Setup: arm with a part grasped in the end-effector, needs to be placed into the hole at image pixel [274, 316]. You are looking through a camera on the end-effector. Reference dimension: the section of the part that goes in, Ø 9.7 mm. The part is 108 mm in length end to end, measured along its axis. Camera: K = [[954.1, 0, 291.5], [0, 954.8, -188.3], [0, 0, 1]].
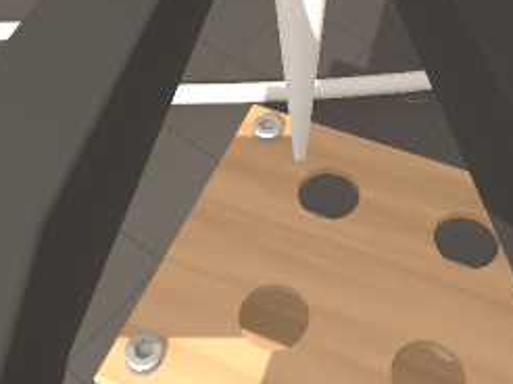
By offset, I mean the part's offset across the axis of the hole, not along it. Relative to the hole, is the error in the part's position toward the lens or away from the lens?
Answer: Away from the lens
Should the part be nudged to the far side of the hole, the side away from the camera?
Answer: No
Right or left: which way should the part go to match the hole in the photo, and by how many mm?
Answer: Left, 4.2 mm
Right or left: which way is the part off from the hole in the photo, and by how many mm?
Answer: Right, 4.2 mm
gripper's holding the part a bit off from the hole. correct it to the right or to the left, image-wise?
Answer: to the left
